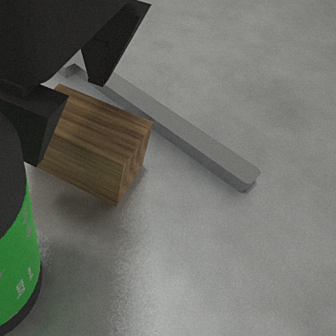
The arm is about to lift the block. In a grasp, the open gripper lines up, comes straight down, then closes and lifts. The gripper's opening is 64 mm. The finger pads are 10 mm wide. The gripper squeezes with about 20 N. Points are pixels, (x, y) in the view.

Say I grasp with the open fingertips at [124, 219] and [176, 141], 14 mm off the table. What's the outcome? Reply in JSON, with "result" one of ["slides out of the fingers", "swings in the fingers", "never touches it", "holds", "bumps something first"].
{"result": "slides out of the fingers"}
